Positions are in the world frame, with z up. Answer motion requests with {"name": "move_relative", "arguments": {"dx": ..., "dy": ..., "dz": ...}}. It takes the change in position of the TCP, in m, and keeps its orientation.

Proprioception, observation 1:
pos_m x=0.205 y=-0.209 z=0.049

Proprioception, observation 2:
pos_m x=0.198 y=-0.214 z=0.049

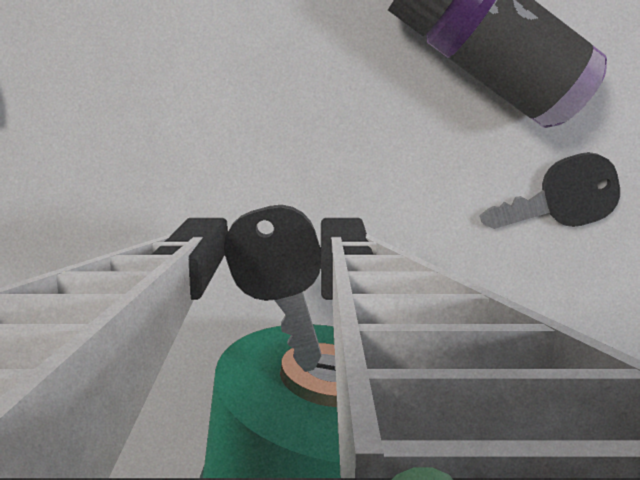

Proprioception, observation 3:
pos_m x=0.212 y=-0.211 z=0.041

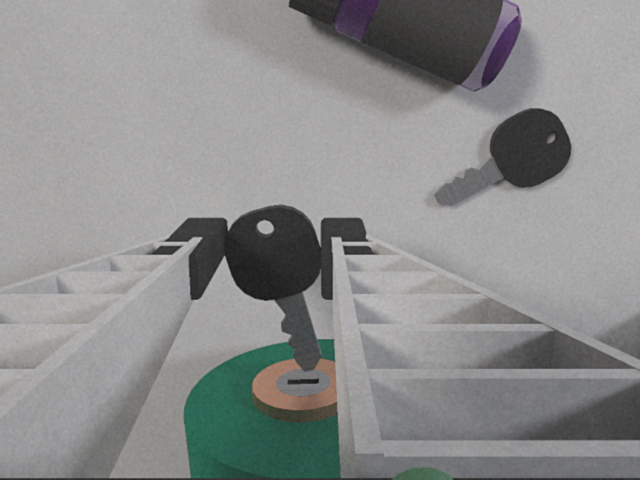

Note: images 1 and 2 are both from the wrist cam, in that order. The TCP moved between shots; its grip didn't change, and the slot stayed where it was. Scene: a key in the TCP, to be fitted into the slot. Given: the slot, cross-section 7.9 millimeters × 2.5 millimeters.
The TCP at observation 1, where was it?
x=0.205 y=-0.209 z=0.049
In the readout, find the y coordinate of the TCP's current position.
-0.211
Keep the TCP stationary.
{"name": "move_relative", "arguments": {"dx": 0.000, "dy": 0.000, "dz": 0.000}}
